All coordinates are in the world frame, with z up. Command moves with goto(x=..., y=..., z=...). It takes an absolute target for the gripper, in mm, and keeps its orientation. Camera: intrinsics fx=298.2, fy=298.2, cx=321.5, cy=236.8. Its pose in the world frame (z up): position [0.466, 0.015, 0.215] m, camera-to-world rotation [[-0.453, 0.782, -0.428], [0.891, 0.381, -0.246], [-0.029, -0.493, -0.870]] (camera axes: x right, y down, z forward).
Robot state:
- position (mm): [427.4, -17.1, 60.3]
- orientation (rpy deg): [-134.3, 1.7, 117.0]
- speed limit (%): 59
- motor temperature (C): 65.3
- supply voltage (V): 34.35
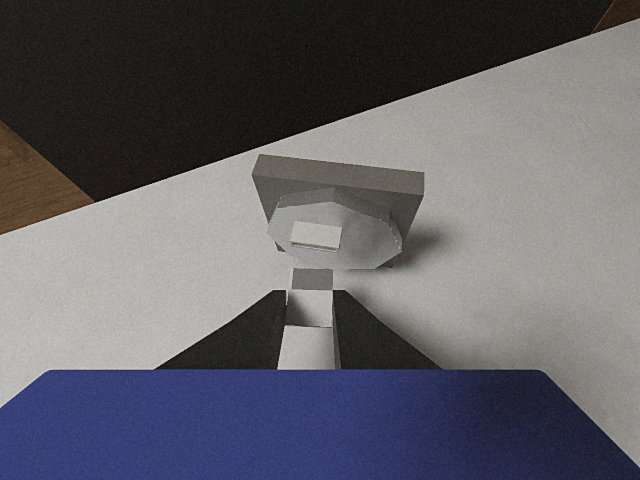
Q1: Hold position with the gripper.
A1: goto(x=427.4, y=-17.1, z=60.3)
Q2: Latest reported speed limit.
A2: 59%
